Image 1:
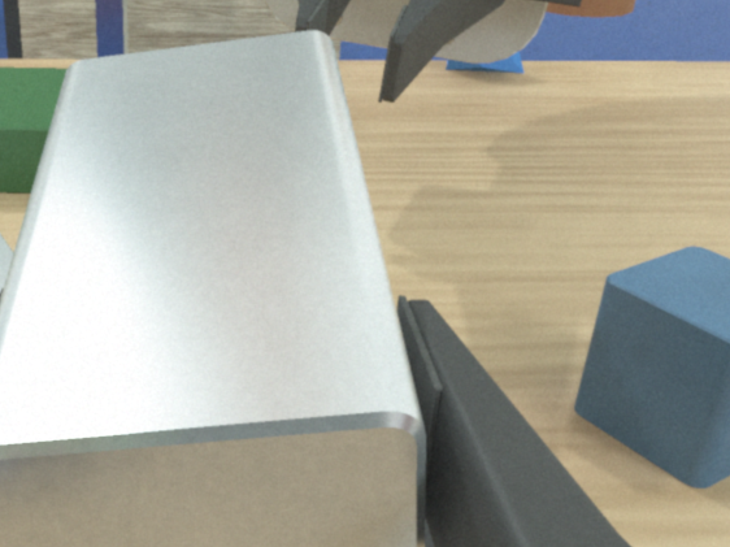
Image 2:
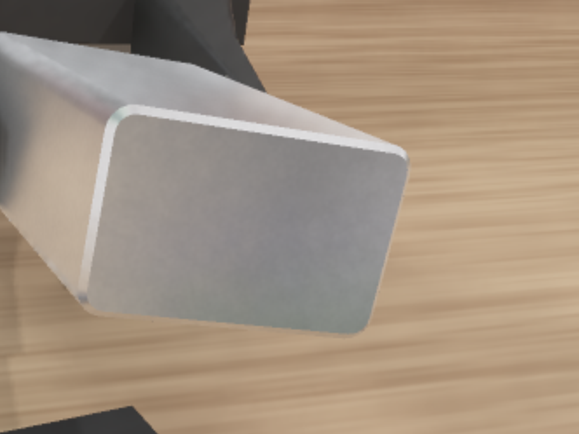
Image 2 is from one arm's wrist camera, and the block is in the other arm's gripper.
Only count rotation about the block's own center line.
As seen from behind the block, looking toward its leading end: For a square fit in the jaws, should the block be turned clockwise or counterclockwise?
clockwise
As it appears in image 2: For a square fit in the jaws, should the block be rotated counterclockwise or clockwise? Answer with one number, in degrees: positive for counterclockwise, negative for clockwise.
9
